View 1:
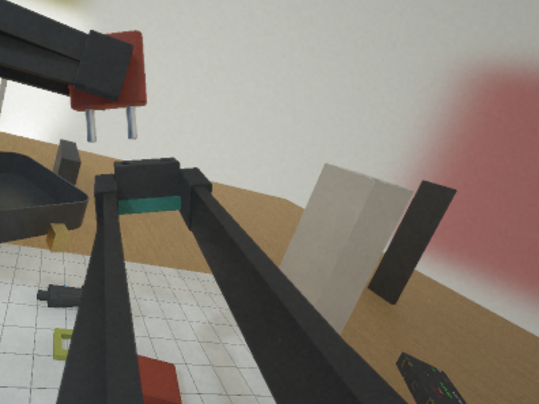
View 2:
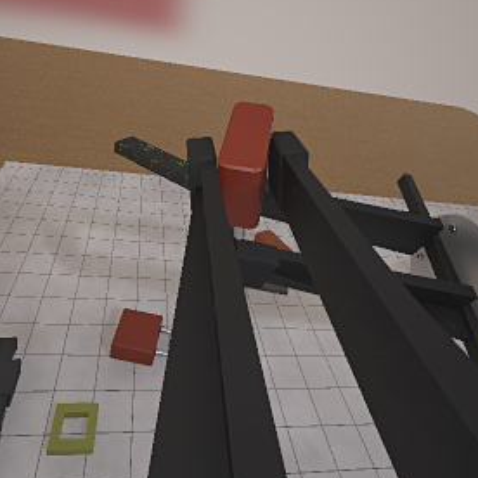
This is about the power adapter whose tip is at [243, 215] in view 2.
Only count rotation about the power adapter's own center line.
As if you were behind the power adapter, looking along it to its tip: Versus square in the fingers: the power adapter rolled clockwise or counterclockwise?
clockwise

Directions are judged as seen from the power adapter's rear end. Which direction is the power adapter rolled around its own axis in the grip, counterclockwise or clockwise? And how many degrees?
clockwise, 18.3°

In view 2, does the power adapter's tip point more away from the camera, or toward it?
away
